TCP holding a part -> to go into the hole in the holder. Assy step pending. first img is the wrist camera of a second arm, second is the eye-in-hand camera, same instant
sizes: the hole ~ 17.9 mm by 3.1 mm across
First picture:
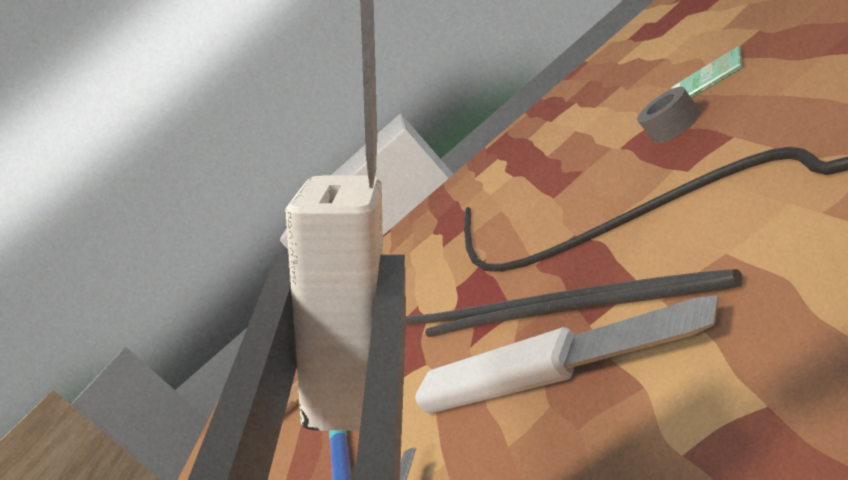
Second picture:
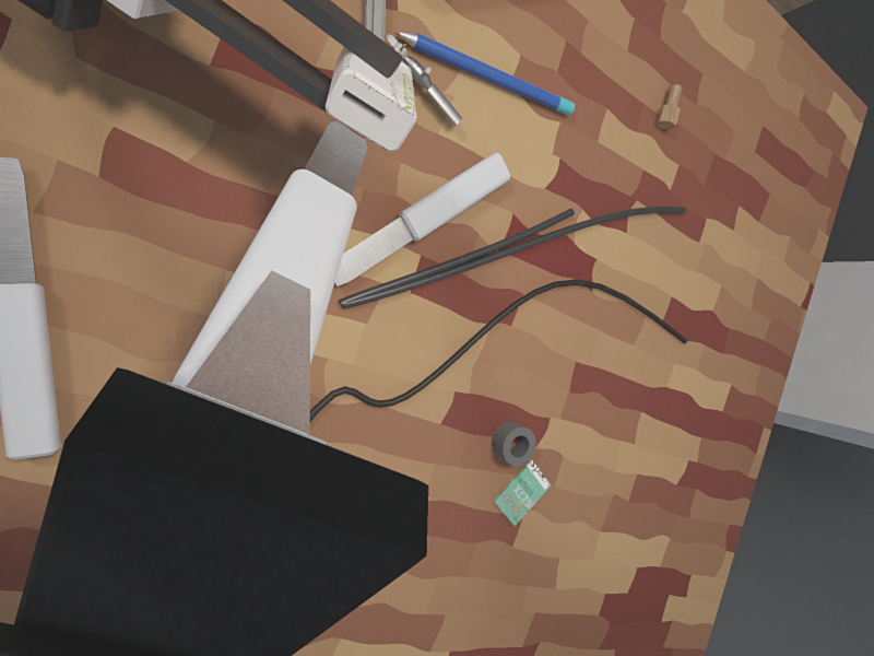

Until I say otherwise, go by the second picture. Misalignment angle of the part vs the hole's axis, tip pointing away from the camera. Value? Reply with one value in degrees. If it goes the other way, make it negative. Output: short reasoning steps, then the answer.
Tip at (350, 131)
50 mm back along its center line: (327, 183)
If it were straight, that would be at (342, 191)
The difference has a component of 4.8 px nearer to the camera
At about 2.83 px/mm, that's 4.8 / 2.83 = 1.7 mm
Its tail end leans asin(1.7 / 50) = 2° that way, so its tip points further from the camera
=> 2

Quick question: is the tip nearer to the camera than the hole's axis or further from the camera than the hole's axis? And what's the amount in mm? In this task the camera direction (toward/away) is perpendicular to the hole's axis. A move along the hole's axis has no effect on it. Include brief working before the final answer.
The second picture: tip at (350, 131), hole at (364, 105)
The first picture: tip at (372, 179), hole at (330, 193)
Let g be the gap along the axis, d the offset away from the second picture's camera, and s the offset to the right in the second picture
s ≈ -4.2 mm
In the second picture it looks 10.0 mm out along the axis: 0.33 g + 0.94 d + 0.03 s = 10.0
In the first picture it looks 3.1 mm out along the axis: 0.97 g + 0.05 d + 0.24 s = 3.1
Solving: g = 3.7 mm, d = 9.5 mm
=> Further, 9.5 mm

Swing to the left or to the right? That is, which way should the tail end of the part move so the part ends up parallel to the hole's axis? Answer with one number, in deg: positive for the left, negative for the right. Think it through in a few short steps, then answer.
Tip at (350, 131)
50 mm back along its center line: (327, 183)
If it were straight, that would be at (342, 191)
The difference has a component of 15.0 px to the left
At about 3.19 px/mm, that's 15.0 / 3.19 = 4.7 mm
Its tail end leans asin(4.7 / 50) = 5° that way, so its tip points to the right
=> -5

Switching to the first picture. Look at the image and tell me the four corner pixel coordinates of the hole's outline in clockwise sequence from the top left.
(329, 184), (341, 184), (331, 203), (318, 203)

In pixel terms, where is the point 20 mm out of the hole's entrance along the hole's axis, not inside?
(326, 109)

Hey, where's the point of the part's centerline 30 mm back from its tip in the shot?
(368, 48)

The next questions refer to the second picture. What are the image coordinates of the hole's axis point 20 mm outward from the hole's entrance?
(362, 125)

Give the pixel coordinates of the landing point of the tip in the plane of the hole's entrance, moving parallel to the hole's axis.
(350, 127)

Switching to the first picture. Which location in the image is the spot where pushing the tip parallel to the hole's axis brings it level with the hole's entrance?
(373, 194)

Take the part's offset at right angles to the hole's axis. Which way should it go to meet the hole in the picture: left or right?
Left

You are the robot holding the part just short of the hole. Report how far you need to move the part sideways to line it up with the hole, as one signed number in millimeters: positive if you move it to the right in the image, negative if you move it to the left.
-10.2 mm

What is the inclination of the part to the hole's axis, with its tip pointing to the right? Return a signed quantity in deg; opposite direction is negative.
0
